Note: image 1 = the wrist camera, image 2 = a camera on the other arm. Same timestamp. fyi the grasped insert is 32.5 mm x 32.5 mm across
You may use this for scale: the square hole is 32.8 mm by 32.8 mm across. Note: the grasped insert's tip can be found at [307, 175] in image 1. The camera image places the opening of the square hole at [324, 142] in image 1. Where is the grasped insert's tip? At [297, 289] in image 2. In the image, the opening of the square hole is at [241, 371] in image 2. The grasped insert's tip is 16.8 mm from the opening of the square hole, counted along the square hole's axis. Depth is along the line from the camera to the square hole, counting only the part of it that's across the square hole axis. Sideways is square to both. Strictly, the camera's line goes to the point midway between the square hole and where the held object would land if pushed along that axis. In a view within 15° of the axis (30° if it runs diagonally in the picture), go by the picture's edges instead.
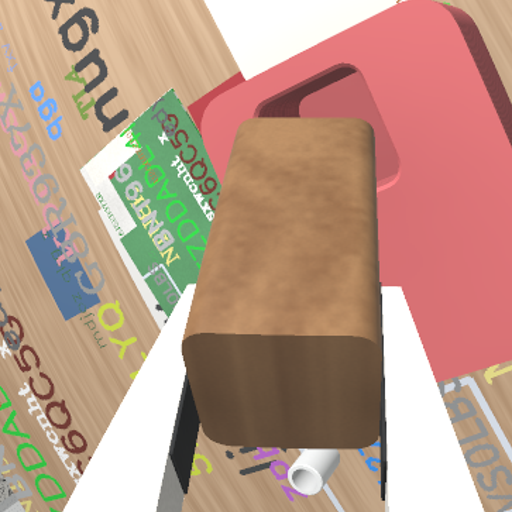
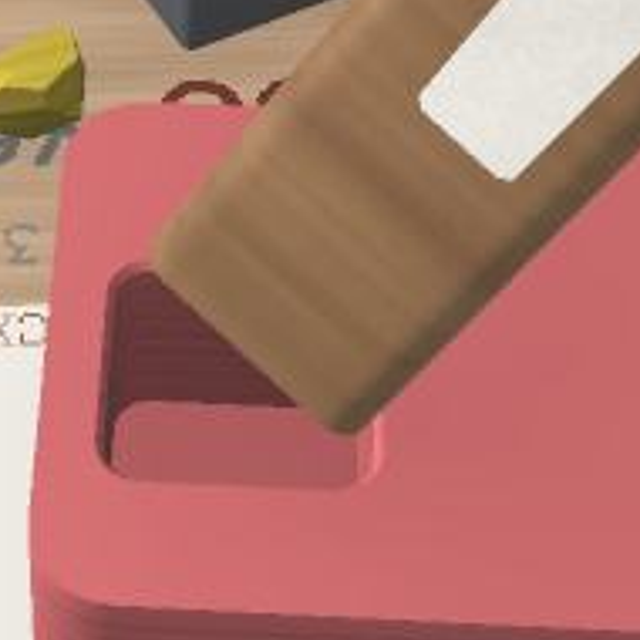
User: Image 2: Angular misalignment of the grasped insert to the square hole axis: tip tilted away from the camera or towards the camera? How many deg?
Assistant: Towards, 7°

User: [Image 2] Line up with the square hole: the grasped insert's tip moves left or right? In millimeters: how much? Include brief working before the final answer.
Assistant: Tip at [297, 289], square hole at [241, 371]
Gap along the axis ≈ 16.8 mm
Pushed straight in, it lands at [290, 376]
Its miss has a component of 49.0 px right
Scale that way ≈ 8.13 px/mm
Offset = 49.0 / 8.13 = 6.0 mm
Final answer: Left, 6.0 mm

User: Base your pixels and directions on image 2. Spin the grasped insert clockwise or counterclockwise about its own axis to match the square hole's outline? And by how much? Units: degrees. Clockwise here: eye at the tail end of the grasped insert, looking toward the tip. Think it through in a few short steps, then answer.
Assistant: Across its tip, its midline runs from [195, 197] to [400, 382]
Matched to the square hole, that would run from [179, 237] to [411, 340]
So it's rolled about 29° clockwise
Final answer: Counterclockwise, 29°
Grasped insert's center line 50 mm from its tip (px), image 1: [291, 328]
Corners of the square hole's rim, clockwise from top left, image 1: [251, 110], [352, 60], [403, 177], [298, 220]
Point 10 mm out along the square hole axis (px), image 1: [310, 148]
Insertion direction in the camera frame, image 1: [0.33, -0.13, 0.94]
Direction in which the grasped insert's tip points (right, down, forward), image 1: [0.00, -0.53, 0.85]
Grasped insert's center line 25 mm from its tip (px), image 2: [418, 156]
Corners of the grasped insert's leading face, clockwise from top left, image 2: [134, 255], [251, 144], [448, 321], [347, 449]
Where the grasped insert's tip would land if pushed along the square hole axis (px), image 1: [332, 164]
